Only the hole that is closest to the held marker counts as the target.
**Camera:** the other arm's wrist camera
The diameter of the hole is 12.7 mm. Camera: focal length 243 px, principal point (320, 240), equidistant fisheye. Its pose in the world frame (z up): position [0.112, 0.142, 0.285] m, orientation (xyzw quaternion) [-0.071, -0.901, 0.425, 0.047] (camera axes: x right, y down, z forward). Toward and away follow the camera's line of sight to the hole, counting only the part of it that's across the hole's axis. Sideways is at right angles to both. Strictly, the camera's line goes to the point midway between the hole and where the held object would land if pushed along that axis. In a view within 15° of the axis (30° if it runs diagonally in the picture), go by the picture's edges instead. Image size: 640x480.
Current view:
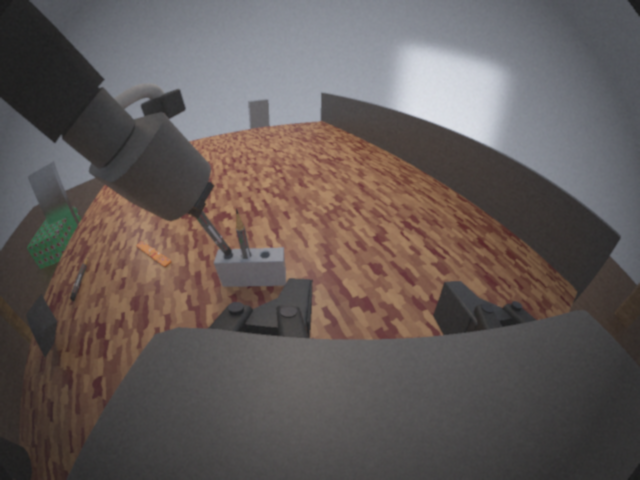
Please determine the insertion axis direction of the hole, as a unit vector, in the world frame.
[0.00, 0.00, -1.00]

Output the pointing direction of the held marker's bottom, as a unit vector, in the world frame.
[-0.21, -0.22, -0.95]

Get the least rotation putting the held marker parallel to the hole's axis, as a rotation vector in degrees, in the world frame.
[13, -12, 0]

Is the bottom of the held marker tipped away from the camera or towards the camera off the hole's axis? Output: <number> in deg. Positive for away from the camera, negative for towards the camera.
9

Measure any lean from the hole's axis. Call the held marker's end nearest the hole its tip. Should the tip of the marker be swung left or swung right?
It should be swung left.

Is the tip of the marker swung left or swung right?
It's swung right.
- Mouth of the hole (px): (228, 255)
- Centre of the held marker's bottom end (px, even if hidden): (228, 252)
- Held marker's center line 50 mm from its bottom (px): (209, 228)
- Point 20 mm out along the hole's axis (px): (224, 243)
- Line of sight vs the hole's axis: 50°
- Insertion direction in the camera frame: [-0.02, 0.77, 0.63]
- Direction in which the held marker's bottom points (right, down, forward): [0.15, 0.58, 0.80]
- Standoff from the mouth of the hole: 4 mm
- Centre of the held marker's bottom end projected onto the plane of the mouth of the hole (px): (229, 254)
